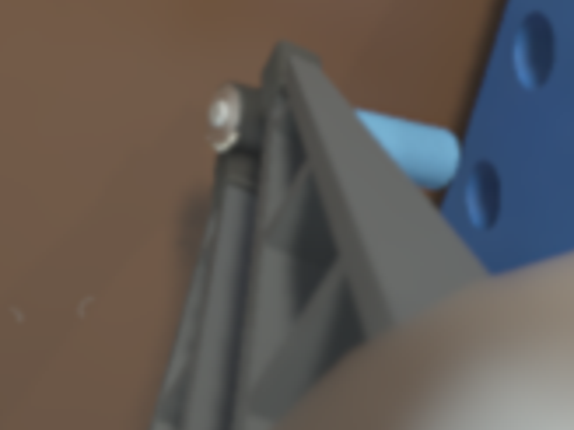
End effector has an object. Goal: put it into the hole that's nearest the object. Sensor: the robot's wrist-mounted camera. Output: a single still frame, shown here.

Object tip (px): (439,159)
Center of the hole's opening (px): (483,195)
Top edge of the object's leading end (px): (441,131)
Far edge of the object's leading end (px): (420,159)
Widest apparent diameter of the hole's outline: 72 px
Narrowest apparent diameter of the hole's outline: 34 px
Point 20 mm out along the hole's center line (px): (380,197)
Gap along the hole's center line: 8.4 mm
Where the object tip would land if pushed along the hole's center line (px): (481,159)
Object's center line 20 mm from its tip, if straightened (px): (331,159)

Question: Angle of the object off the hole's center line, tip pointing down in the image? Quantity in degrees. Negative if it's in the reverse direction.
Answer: 8

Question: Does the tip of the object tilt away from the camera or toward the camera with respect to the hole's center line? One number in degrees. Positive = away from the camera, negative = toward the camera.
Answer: 17

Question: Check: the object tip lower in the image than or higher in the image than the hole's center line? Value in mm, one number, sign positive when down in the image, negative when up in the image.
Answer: -6.5

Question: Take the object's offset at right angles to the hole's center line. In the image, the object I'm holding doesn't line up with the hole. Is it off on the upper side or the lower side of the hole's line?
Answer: upper
